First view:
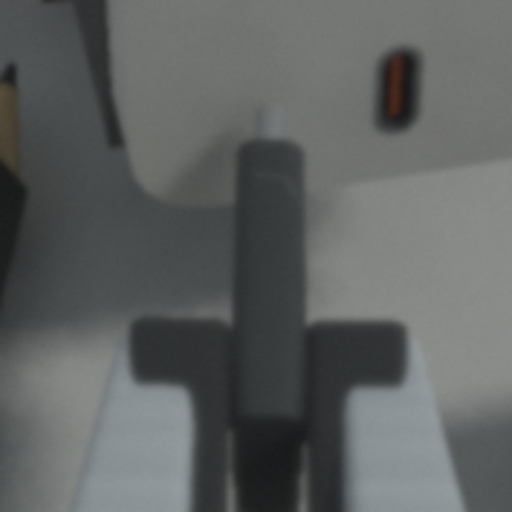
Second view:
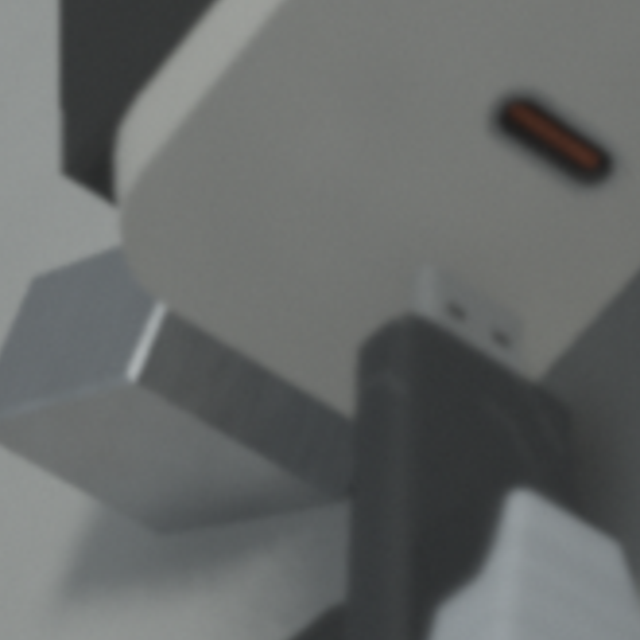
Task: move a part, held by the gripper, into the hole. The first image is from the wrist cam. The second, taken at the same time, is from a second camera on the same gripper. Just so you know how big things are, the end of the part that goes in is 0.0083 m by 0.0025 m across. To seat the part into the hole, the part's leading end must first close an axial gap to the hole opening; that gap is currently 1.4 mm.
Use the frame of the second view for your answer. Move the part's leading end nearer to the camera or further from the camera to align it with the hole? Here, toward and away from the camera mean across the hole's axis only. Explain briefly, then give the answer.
The second view: tip at (465, 299), hole at (556, 142)
The first view: tip at (270, 137), hole at (397, 90)
Let g be the gap along the axis, d the offset away from the second view's camera, and s the offset to the right in the second view
s ≈ -8.1 mm
In the second view it looks 7.4 mm out along the axis: 0.51 g + 0.86 d + 0.04 s = 7.4
In the first view it looks -11.3 mm across the axis (right is positive): -0.82 d + 0.57 s = -11.3
Solving: g = 1.4 mm, d = 8.2 mm
So: Nearer
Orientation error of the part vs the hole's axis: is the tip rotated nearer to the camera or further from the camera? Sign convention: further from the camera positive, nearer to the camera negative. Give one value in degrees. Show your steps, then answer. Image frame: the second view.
Tip at (465, 299)
10 mm back along its center line: (465, 416)
If it were straight, that would be at (488, 390)
The difference has a component of 21.0 px further from the camera
At about 13.88 px/mm, that's 21.0 / 13.88 = 1.5 mm
Its back end leans asin(1.5 / 10) = 9° that way, so its tip points nearer to the camera
So: -9
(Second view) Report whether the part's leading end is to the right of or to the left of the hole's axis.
Left
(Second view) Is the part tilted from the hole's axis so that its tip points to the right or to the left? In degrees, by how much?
Right, 10 deg
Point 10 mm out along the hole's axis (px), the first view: (431, 170)
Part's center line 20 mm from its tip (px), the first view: (268, 319)
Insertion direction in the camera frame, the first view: [-0.21, -0.61, 0.76]
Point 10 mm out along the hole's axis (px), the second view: (584, 226)
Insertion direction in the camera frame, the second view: [-0.12, -0.48, 0.87]
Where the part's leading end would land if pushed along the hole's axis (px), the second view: (462, 287)
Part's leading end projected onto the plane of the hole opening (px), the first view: (266, 126)
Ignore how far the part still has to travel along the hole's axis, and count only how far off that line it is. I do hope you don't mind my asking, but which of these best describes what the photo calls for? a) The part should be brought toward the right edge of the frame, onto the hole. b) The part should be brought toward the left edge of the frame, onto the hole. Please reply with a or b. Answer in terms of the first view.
a
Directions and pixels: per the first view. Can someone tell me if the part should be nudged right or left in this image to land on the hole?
It should be nudged right.
